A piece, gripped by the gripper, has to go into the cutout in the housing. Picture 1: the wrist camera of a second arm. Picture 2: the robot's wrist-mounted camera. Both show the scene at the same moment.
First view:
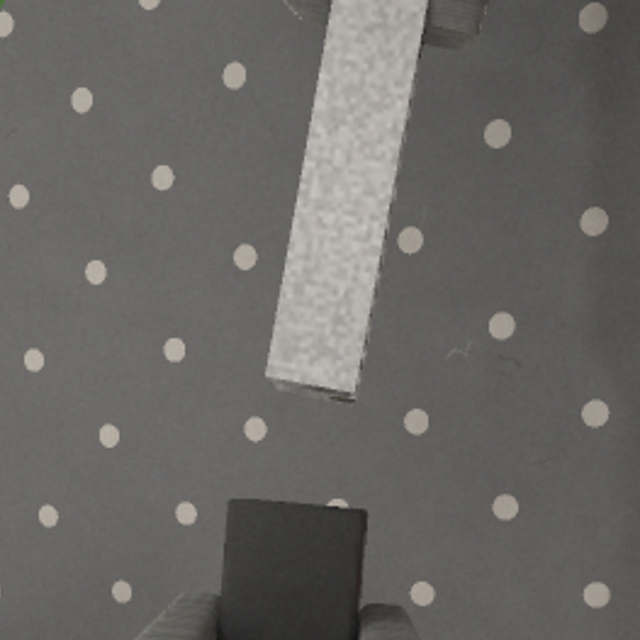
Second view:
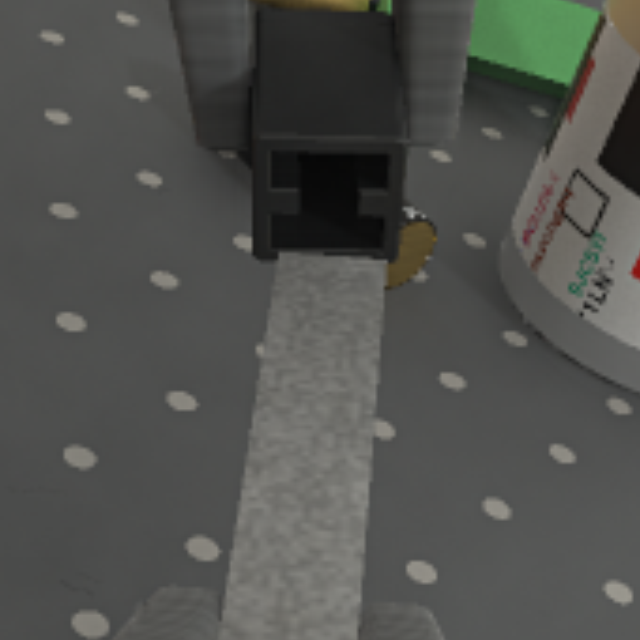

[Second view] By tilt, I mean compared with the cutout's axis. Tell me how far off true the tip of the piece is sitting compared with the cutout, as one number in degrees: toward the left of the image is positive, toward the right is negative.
-5.6°
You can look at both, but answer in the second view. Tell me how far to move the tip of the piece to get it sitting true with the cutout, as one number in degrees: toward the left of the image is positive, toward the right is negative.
5.6°
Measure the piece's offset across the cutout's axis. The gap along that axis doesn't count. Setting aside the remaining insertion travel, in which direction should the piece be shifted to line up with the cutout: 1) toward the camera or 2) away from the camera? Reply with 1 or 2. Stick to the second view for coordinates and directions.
1
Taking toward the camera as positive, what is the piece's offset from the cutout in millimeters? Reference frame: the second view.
-1.6 mm
